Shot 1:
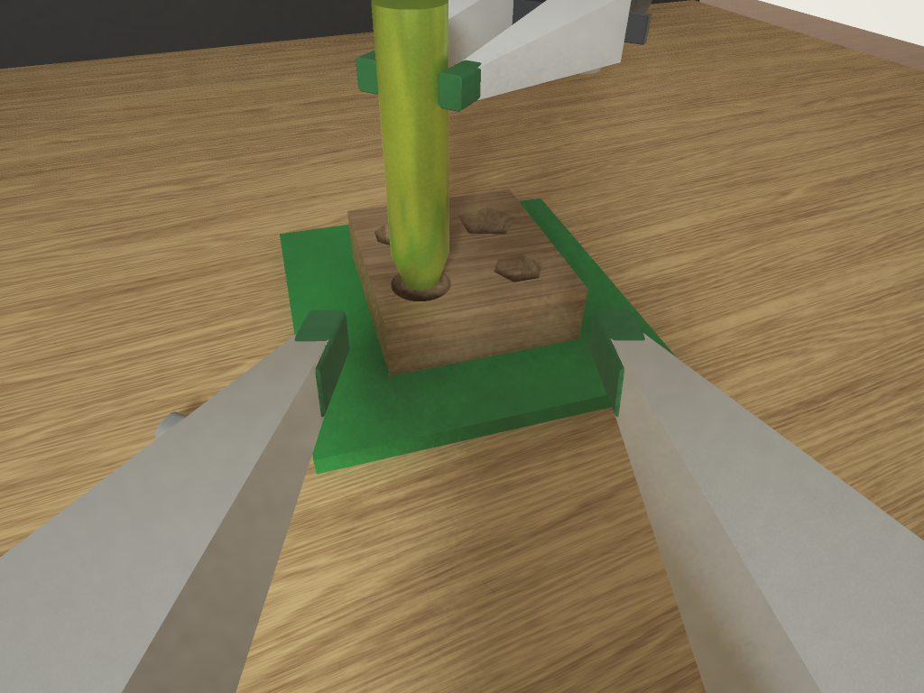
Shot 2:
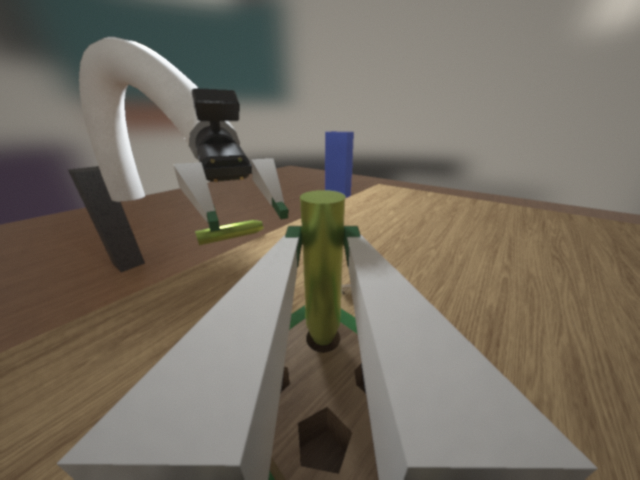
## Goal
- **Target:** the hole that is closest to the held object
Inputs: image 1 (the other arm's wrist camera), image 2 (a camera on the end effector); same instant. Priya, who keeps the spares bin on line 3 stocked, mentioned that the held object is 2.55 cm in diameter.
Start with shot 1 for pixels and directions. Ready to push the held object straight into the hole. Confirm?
Yes. It's lined up and straight, so slide it straight in.
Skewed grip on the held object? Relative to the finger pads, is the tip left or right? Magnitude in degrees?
0°
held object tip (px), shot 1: (421, 280)
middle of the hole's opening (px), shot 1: (421, 283)
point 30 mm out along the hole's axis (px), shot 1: (418, 224)
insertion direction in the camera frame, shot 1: [-0.01, 0.76, 0.65]
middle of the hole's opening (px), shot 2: (323, 337)
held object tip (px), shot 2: (323, 336)
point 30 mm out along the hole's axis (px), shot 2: (323, 308)
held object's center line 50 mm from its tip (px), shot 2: (322, 284)
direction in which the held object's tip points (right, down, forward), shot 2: [0.01, 0.89, 0.45]
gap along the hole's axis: 2 mm
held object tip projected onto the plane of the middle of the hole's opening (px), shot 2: (323, 338)
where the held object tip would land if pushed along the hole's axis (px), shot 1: (421, 283)
